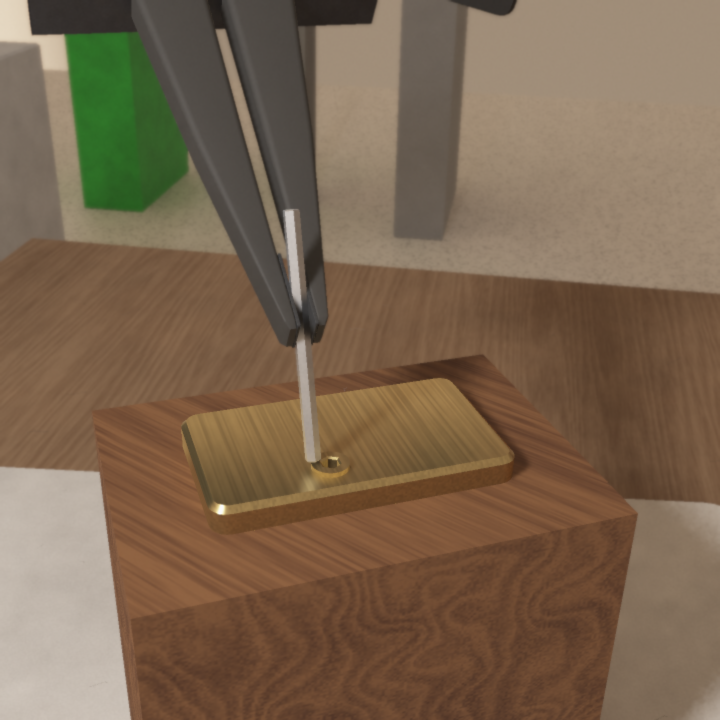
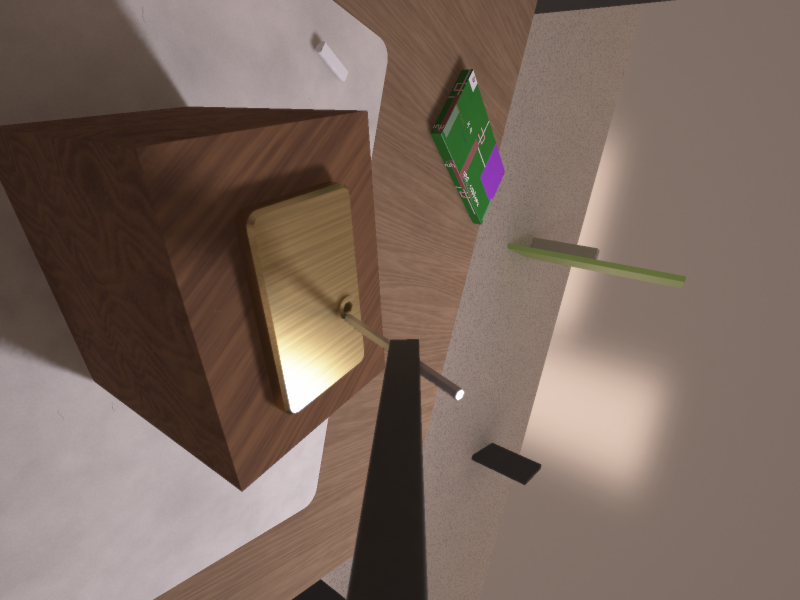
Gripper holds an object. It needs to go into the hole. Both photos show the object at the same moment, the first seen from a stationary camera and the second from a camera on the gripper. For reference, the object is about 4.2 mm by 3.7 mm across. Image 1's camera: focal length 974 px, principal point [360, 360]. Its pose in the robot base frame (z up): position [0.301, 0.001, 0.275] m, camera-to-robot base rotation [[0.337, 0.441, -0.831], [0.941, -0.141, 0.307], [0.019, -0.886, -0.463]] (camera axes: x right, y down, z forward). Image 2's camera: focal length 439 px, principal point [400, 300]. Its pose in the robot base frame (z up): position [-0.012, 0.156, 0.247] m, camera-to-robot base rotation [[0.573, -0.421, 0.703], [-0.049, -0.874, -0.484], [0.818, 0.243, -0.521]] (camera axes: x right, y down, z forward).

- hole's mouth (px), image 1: [330, 462]
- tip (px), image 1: [313, 460]
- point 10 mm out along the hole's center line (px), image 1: [330, 429]
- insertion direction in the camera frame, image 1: [-0.02, 0.89, 0.46]
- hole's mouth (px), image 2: [347, 307]
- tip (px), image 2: [348, 318]
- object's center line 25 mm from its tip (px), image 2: [384, 343]
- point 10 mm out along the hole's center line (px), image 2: [366, 313]
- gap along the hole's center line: 0.6 mm
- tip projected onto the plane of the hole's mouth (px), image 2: [347, 317]
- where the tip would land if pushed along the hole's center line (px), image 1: [313, 462]
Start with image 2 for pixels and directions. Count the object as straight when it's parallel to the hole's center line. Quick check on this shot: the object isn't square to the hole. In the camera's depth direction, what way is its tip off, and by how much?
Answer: Away from the camera, 12°
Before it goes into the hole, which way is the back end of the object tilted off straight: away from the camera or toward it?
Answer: The back end is tilted 12° toward the camera.
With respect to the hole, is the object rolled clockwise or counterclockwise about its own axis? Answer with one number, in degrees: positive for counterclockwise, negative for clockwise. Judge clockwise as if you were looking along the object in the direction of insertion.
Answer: 0
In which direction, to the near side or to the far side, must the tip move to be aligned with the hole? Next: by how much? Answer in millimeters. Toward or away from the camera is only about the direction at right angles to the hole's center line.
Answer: 1.6 mm to the near side
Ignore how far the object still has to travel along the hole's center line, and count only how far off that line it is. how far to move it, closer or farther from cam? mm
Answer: closer, 1.6 mm
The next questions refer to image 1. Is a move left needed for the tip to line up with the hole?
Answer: no
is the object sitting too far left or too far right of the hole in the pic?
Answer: too far left
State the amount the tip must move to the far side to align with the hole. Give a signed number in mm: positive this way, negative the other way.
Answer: 0.0
